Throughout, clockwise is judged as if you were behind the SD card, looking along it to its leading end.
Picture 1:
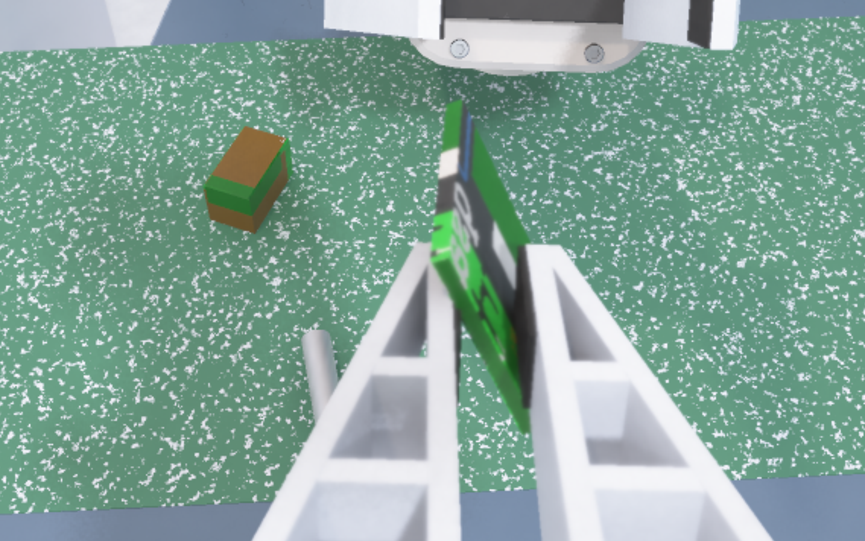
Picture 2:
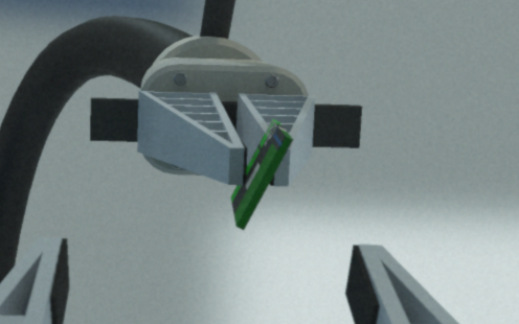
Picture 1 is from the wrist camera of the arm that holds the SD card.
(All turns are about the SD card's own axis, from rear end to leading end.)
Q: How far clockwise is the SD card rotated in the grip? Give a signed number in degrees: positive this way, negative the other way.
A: -25
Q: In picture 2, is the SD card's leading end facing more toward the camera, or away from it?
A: toward
